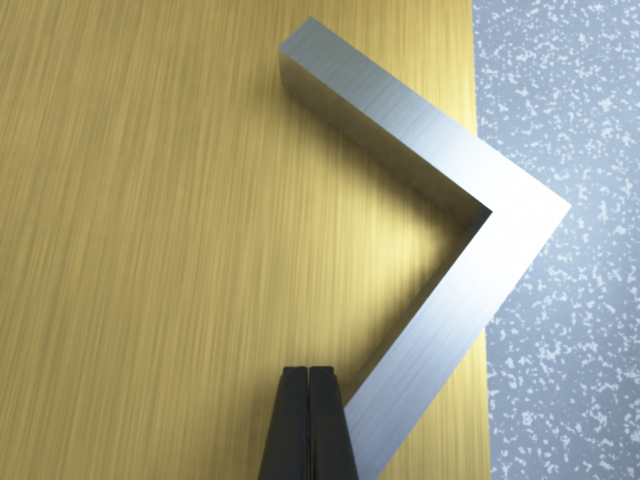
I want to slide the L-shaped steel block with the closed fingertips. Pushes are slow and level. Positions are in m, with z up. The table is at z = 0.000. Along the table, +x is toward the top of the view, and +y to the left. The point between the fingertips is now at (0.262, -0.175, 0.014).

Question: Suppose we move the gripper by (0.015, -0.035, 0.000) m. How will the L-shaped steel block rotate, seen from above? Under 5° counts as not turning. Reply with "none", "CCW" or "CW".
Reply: CCW

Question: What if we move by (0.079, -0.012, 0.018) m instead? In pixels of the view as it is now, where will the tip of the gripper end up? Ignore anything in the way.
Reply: (355, 79)

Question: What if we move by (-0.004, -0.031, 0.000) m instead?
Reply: (421, 388)

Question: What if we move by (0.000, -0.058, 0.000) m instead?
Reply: (520, 374)

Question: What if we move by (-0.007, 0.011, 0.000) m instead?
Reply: (267, 401)

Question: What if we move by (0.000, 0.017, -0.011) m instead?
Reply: (250, 371)

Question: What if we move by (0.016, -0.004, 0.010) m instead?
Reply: (326, 313)
